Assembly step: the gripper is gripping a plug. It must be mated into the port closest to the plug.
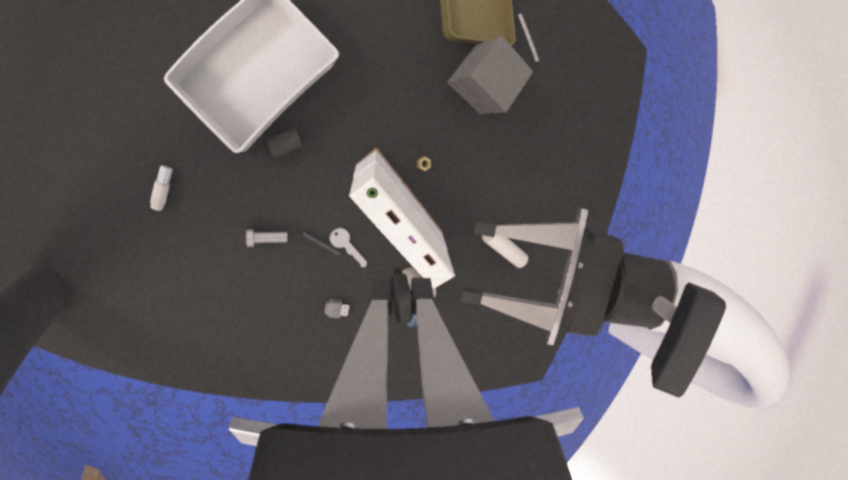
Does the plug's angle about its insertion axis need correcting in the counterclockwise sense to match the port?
Yes.
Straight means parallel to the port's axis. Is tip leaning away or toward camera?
away
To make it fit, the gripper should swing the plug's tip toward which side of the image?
Right
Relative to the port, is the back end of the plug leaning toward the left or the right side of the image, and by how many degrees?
Toward the right side, 3 degrees
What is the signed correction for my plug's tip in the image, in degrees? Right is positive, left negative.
3°
